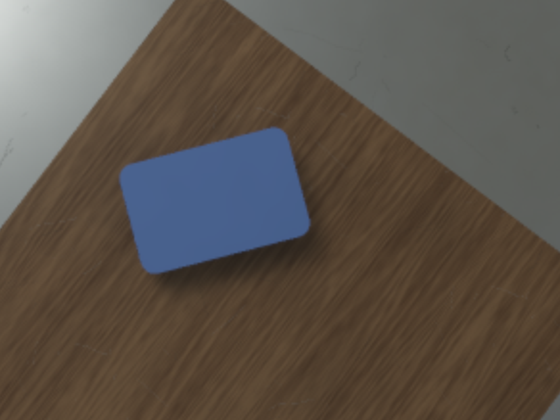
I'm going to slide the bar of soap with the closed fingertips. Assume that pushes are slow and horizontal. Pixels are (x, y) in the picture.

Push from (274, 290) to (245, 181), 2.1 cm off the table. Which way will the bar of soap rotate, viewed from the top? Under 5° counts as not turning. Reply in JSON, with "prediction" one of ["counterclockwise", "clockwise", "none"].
{"prediction": "counterclockwise"}

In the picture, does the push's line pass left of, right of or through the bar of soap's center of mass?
Right of it

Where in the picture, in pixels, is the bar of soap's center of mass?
(211, 200)

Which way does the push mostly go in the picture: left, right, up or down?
up
